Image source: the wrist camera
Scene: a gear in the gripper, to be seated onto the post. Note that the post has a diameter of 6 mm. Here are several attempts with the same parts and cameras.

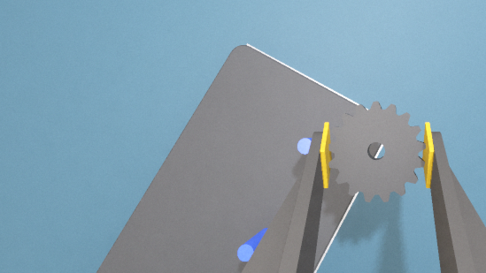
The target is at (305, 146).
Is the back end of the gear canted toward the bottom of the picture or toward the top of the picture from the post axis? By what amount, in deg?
1.3 degrees down
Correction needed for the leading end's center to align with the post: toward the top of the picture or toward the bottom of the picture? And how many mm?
1 mm up
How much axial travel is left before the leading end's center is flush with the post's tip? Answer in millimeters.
Can't tell exactly from nearly end-on: about 0 to 11 mm. A side view would settle it.

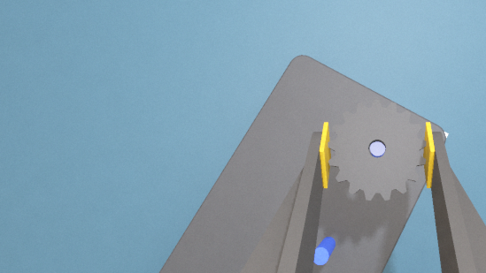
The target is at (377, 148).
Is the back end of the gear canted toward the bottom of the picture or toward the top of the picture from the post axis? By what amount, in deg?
1.9 degrees up
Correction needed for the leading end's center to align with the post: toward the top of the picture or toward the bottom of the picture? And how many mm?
1 mm up
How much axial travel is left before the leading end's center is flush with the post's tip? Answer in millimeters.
Can't tell exactly from nearly end-on: about 0 to 16 mm. A side view would settle it.
